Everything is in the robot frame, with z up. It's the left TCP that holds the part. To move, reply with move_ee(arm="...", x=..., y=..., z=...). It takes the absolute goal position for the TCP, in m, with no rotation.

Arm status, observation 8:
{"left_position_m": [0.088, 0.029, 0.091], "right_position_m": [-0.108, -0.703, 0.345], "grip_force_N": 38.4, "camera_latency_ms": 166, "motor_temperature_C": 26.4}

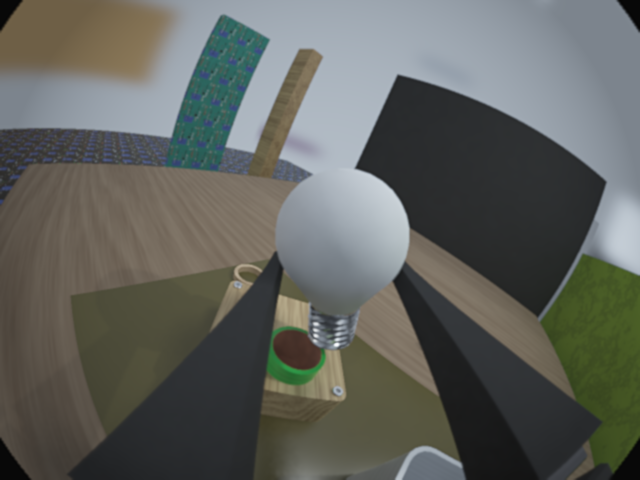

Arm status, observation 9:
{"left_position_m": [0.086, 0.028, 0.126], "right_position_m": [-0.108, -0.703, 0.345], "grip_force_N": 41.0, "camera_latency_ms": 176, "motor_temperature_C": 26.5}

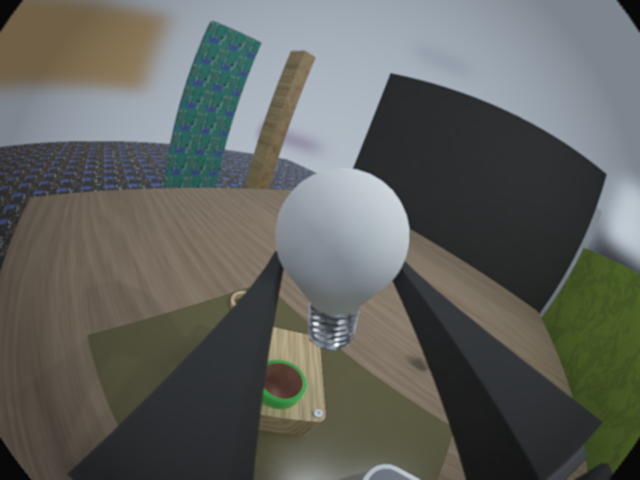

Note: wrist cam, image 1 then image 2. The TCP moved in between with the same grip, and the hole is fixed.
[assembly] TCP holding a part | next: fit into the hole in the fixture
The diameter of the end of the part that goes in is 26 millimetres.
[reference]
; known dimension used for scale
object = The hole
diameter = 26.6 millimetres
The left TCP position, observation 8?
[0.088, 0.029, 0.091]
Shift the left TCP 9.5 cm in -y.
move_ee(arm="left", x=0.086, y=-0.067, z=0.126)
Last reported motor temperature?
26.5 C
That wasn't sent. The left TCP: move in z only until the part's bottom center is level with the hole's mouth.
move_ee(arm="left", x=0.086, y=0.028, z=0.087)
